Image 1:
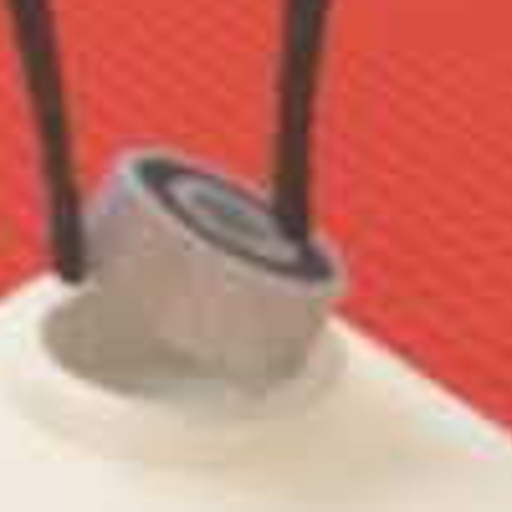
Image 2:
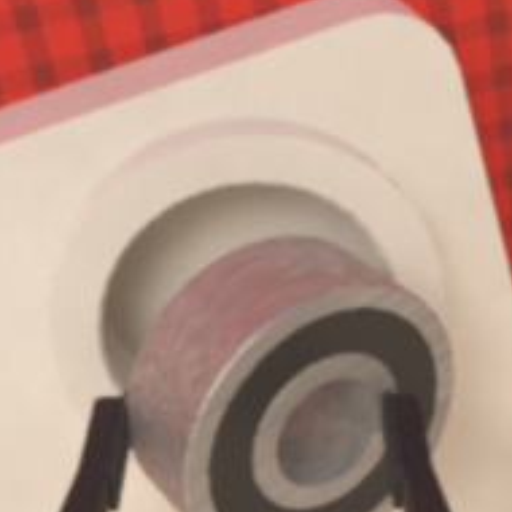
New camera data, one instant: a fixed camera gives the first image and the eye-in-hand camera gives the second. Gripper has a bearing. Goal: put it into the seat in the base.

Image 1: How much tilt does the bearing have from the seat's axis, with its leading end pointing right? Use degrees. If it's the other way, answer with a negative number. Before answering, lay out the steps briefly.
Leading end at [185, 303]
10 mm back along its center line: [214, 253]
If it were straight, that would be at [190, 249]
The difference has a component of 24.2 px right
At about 6.1 px/mm, that's 24.2 / 6.1 = 4.0 mm
Its rear end leans asin(4.0 / 10) = 24° that way, so its leading end points left
Answer: -24
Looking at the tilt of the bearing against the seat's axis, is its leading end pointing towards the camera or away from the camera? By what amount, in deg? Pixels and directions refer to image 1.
6° towards
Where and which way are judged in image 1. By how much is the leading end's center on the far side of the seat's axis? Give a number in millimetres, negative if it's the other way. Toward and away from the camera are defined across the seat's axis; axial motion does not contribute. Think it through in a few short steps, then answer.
Image 1: leading end at [185, 303], seat at [171, 340]
Image 2: leading end at [262, 375], seat at [251, 325]
Let g be the gap along the axis, d the offset away from image 1's camera, and s the offset to the right in image 1
s ≈ 1.7 mm
In image 1 it looks 6.5 mm out along the axis: 0.89 g + 0.46 d = 6.5
In image 2 it looks 7.4 mm out along the axis: 0.46 g - 0.74 d + 0.5 s = 7.4
Solving: g = 9.0 mm, d = -3.3 mm
Answer: -3.3
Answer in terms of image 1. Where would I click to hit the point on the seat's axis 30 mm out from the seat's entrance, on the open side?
[187, 180]
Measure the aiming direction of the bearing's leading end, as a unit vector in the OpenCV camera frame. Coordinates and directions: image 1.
[-0.44, 0.84, 0.33]
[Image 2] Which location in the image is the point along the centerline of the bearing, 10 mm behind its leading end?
[300, 408]
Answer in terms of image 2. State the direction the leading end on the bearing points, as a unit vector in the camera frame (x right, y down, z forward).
[-0.54, -0.40, 0.74]
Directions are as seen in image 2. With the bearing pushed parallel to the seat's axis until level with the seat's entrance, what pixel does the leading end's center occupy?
[254, 346]
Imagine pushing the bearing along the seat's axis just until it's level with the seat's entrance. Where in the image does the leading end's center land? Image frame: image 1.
[180, 350]
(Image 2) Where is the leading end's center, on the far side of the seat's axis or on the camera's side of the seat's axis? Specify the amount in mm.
3.7 mm to the far side
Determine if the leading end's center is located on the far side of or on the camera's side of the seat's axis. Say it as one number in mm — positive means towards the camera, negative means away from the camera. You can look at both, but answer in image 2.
-3.7
